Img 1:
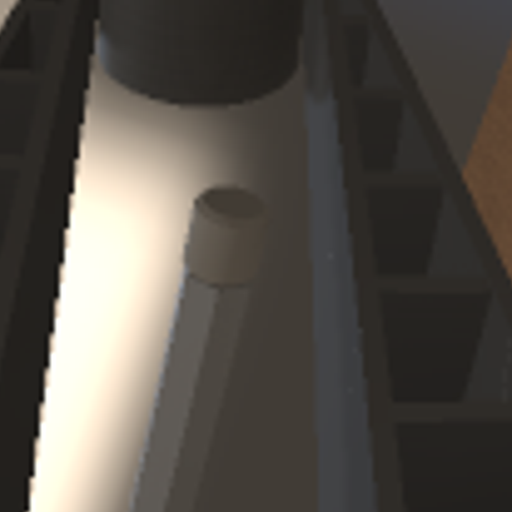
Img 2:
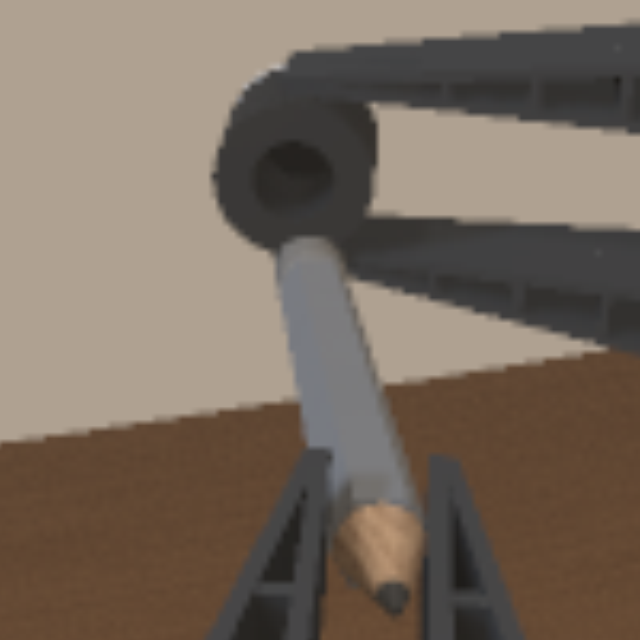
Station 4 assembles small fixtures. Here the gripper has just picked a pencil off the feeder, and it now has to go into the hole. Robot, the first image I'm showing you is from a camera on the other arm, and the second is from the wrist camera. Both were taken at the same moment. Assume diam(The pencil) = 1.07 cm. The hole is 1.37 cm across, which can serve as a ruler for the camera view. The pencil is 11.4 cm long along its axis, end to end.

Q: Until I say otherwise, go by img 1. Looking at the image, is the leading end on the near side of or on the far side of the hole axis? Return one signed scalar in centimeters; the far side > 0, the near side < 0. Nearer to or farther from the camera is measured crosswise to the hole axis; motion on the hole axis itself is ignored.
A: -0.4
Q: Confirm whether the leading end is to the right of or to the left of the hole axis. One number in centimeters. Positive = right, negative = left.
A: +0.6
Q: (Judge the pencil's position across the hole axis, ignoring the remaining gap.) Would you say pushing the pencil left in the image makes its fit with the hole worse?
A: No
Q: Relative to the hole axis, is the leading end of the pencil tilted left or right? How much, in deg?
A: Right, 8 degrees
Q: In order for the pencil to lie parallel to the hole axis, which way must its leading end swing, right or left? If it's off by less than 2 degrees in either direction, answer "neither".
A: Left
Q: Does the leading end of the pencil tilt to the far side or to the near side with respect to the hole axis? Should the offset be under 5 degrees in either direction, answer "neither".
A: Far side
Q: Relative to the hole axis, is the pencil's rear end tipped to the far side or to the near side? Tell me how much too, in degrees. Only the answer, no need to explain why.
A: Near side, 8 degrees
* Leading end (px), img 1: (233, 202)
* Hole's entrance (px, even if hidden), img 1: (199, 51)
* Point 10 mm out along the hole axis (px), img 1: (196, 113)
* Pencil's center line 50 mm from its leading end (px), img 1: (170, 466)
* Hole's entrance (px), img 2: (293, 180)
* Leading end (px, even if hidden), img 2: (309, 267)
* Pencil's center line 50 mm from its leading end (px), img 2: (336, 376)
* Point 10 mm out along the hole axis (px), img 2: (288, 203)
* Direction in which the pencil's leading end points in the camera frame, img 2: [-0.06, -0.27, 0.96]
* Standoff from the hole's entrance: 2.2 cm
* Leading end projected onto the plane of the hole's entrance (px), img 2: (317, 215)
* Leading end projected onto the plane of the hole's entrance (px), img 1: (243, 69)
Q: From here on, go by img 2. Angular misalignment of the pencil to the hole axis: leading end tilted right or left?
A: Left
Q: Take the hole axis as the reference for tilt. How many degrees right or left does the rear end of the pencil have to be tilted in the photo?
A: 6° left.
